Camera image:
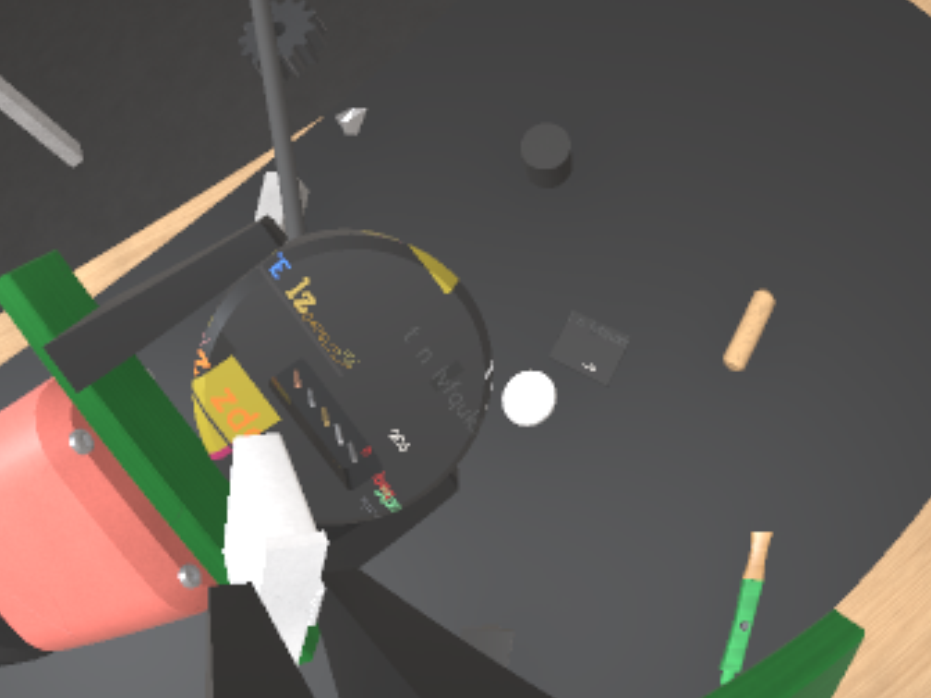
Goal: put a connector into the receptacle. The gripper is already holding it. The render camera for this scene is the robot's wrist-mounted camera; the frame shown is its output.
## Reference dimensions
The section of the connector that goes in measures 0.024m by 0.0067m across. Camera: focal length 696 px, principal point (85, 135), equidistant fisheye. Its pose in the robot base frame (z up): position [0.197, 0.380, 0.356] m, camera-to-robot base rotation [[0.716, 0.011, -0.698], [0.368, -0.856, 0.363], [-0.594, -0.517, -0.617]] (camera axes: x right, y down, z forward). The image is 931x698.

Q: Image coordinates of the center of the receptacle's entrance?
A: (327, 427)
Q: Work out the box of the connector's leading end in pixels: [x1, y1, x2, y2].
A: [222, 431, 280, 553]
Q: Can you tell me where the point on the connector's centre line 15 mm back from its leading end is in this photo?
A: (270, 567)
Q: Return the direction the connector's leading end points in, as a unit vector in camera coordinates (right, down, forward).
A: [0.02, -0.20, 0.98]
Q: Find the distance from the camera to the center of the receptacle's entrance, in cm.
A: 11.6 cm
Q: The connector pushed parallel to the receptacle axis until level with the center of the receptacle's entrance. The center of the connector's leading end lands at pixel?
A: (253, 468)
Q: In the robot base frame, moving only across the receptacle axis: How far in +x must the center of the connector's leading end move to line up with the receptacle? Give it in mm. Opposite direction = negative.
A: +9.6
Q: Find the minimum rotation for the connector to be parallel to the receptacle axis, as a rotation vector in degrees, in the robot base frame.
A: [-13, -16, 0]
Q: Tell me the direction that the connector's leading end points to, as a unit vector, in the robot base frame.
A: [-0.67, 0.53, -0.51]
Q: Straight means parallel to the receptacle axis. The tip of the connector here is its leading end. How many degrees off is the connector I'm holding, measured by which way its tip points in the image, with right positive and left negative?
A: -12°
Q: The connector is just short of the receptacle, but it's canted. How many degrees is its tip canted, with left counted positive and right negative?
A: +12°
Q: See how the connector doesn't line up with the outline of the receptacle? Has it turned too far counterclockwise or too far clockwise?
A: clockwise
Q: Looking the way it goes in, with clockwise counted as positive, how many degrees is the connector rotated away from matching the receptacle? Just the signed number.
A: +38
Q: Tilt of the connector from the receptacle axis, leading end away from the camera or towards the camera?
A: towards
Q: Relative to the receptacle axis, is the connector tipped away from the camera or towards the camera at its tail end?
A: away
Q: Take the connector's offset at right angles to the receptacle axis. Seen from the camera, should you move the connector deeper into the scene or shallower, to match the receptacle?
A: Shallower
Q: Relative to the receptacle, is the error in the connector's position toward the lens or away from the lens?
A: Away from the lens
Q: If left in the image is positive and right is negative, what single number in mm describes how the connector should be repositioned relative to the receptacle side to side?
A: -12.2 mm
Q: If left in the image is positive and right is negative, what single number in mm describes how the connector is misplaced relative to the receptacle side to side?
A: +12.2 mm
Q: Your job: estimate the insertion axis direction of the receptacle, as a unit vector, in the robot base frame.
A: [-0.48, 0.39, -0.78]
